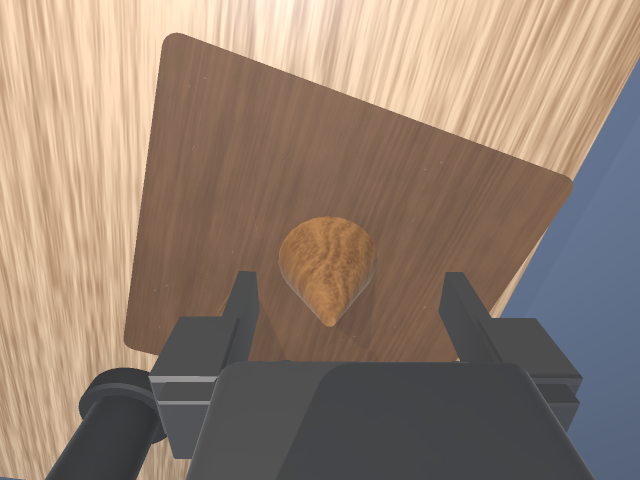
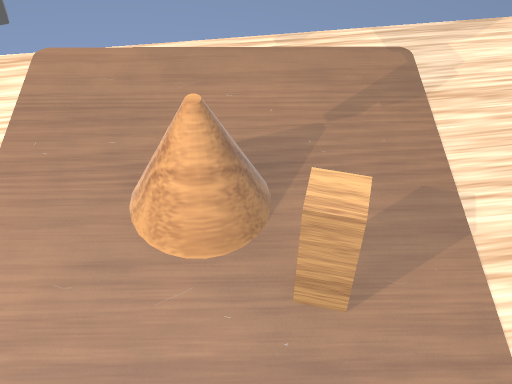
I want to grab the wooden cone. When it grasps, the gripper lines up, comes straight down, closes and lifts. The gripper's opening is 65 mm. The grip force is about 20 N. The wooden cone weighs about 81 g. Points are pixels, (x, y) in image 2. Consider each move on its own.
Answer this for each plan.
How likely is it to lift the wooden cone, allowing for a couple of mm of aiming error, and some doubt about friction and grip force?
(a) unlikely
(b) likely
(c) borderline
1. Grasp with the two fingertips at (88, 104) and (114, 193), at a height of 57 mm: a
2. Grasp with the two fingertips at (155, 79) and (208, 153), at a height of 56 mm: c
